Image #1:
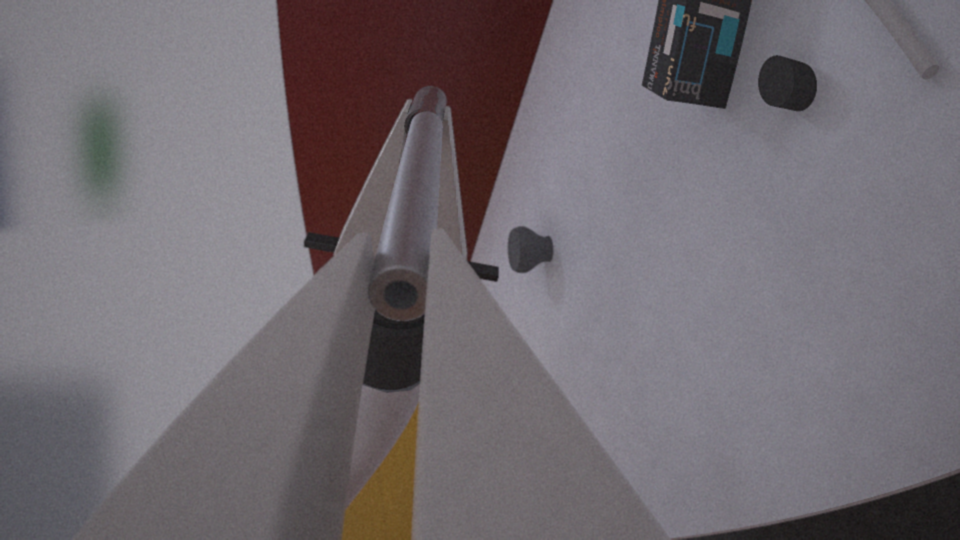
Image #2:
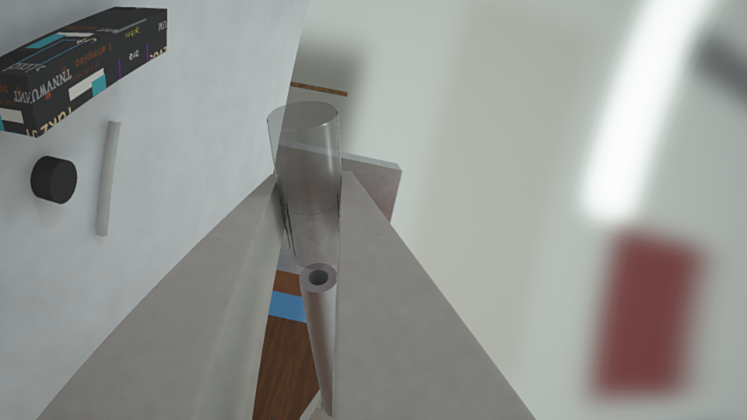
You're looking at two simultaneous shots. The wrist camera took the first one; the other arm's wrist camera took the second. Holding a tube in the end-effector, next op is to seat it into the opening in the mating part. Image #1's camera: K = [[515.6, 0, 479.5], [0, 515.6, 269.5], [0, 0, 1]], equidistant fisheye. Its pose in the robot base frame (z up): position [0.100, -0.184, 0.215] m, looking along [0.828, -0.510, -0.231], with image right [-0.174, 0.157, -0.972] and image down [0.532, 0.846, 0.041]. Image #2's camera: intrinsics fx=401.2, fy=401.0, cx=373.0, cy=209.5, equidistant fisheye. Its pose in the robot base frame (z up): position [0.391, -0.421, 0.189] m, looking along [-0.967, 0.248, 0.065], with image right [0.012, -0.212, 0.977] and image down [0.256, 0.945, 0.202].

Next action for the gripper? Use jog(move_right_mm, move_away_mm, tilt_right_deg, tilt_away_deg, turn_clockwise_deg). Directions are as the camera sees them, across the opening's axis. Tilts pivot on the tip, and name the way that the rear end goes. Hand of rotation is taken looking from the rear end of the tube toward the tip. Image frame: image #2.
jog(1.2, -8.0, 1, -3, 0)
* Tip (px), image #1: (426, 126)
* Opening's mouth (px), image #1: (422, 126)
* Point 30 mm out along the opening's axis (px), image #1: (416, 148)
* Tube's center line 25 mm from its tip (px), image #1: (423, 143)
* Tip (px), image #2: (318, 277)
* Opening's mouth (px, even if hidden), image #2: (317, 248)
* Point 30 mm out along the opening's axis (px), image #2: (326, 307)
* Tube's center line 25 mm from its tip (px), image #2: (322, 315)
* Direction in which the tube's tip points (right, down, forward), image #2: [0.03, -0.76, -0.65]
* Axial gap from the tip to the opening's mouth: 21.7 mm
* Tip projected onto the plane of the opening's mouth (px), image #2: (312, 233)
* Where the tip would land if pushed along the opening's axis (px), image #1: (430, 113)

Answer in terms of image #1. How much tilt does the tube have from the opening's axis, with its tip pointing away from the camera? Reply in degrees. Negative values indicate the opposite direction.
3

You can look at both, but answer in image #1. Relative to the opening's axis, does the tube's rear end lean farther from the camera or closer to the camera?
Closer
